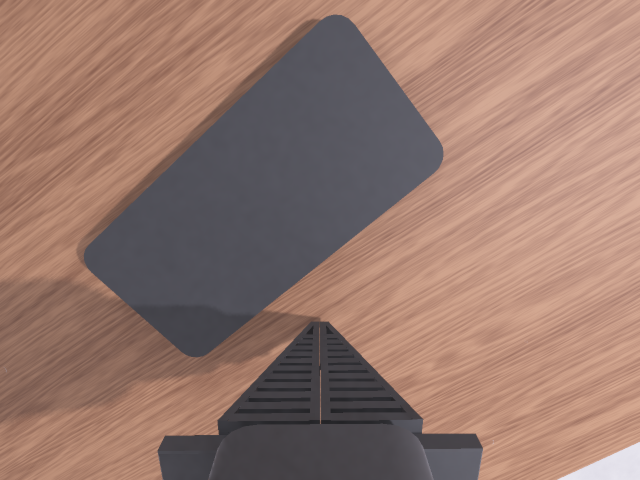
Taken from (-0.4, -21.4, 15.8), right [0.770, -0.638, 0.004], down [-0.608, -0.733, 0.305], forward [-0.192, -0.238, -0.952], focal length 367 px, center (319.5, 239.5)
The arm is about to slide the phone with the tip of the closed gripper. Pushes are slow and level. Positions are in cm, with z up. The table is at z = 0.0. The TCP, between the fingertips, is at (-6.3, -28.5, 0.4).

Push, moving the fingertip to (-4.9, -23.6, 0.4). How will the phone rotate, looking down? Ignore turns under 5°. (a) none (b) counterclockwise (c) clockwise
a
